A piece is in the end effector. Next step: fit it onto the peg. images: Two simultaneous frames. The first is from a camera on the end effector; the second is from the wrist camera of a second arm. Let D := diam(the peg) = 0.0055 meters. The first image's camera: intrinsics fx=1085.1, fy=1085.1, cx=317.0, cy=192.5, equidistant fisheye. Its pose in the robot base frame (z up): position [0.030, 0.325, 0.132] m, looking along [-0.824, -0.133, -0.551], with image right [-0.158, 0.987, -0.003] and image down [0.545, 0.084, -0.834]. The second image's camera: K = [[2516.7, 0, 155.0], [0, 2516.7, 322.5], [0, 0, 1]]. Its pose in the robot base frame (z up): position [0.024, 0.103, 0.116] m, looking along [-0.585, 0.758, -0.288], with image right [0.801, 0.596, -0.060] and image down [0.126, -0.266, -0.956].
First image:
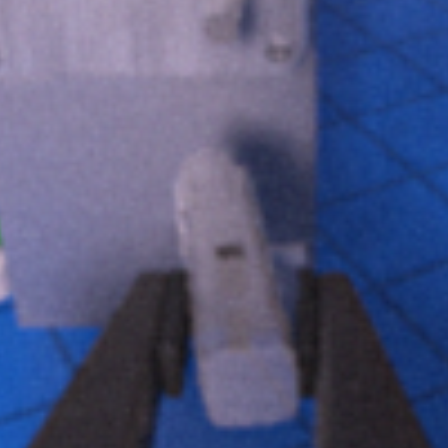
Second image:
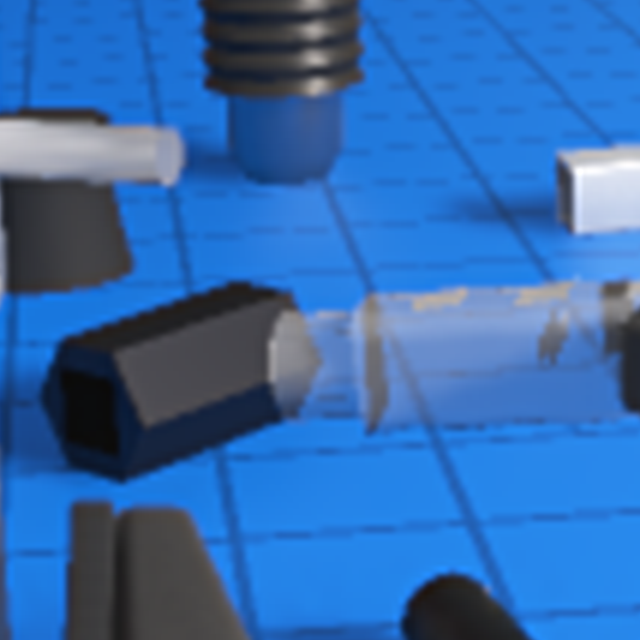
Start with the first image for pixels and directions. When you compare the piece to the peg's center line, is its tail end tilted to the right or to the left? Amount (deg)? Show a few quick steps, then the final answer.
Leading end at [209, 177]
50 mm back along its center line: [250, 379]
If it were straight, that would be at [175, 413]
The difference has a component of 67.9 px to the right
At about 8.81 px/mm, that's 67.9 / 8.81 = 7.7 mm
Its tail end leans asin(7.7 / 50) = 9° that way, so its leading end points to the left
So: 9 degrees right
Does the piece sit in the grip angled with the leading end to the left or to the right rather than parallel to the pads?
Left
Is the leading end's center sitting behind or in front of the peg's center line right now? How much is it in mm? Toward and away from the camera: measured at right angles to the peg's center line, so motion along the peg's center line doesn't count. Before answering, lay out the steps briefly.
The first image: leading end at [209, 177], peg at [220, 29]
The second image: leading end at [284, 367], peg at [169, 157]
Let g be the gap along the axis, d the offset away from the first image's camera, and s the offset to the right in the first image
s ≈ 2.2 mm
In the first image it looks 22.3 mm out along the axis: 0.43 g + 0.9 d - 0.01 s = 22.3
In the second image it looks 11.9 mm out along the axis: 0.89 g + 0.03 d + 0.46 s = 11.9
Solving: g = 11.6 mm, d = 19.3 mm
So: 19.3 mm behind
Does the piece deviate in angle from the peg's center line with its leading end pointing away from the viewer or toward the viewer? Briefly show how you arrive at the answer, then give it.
Leading end at [209, 177]
50 mm back along its center line: [250, 379]
If it were straight, that would be at [175, 413]
The difference has a component of 38.8 px toward the viewer
At about 6.26 px/mm, that's 38.8 / 6.26 = 6.2 mm
Its tail end leans asin(6.2 / 50) = 7° that way, so its leading end points away from the viewer
So: Away
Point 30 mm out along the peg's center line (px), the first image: [202, 128]
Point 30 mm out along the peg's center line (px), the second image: [469, 174]
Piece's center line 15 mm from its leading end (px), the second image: [441, 359]
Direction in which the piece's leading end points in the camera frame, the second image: [-0.94, 0.06, 0.33]
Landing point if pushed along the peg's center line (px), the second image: [173, 356]
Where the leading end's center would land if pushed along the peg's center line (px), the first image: [216, 138]
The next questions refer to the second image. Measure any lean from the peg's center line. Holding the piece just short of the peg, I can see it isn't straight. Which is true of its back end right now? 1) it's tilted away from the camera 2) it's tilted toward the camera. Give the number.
1
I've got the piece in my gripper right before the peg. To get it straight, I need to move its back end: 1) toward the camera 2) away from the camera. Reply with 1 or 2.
1
